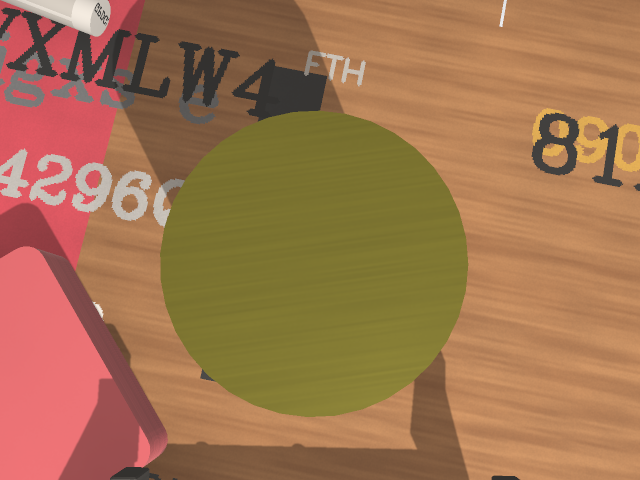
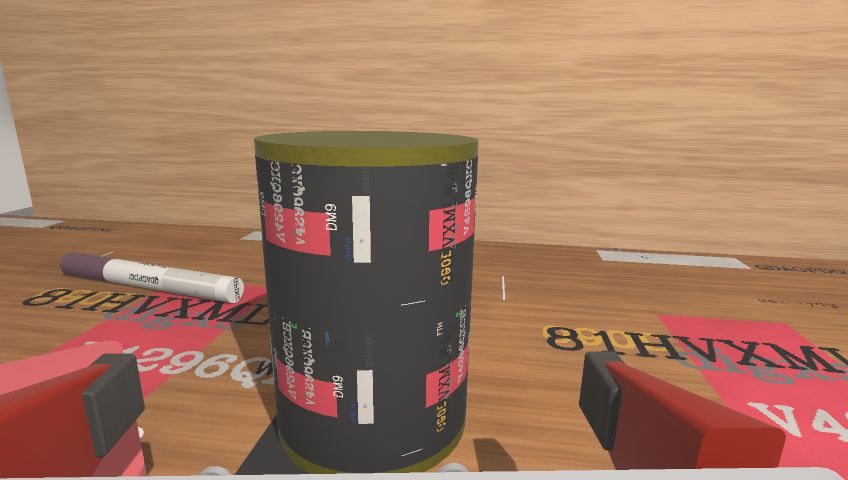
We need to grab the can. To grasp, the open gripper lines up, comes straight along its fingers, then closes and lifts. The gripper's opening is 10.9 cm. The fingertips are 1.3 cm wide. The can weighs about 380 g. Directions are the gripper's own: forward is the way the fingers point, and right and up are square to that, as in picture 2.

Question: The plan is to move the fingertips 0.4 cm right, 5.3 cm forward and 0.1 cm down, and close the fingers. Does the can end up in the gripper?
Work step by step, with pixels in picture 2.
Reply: Open fingertips: (234, 299) and (540, 299)
Their height above the table: 5.4 cm
Way in: clear.
The fingers overlap it by 2.9 cm from their tips.
Width at the pads: 7.0 cm
Once gripped, the pads press on it about 15° from head-on.
Weight: about 380 g
Center of mass: (371, 288)
The pads can hold that.
Answer: Yes.
